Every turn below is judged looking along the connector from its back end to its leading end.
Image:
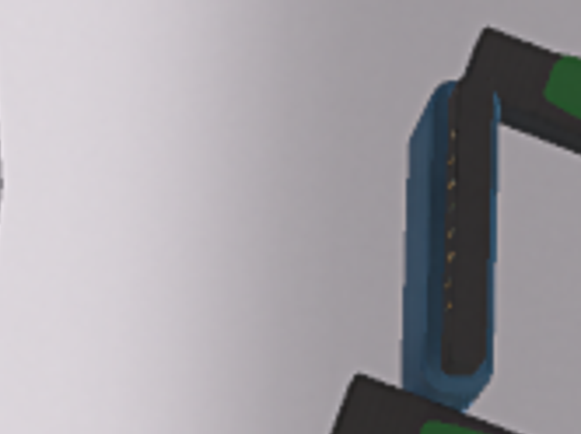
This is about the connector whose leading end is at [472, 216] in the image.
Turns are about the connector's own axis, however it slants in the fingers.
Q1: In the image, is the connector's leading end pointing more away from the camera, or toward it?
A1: toward

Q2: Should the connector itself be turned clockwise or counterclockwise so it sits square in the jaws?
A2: counterclockwise
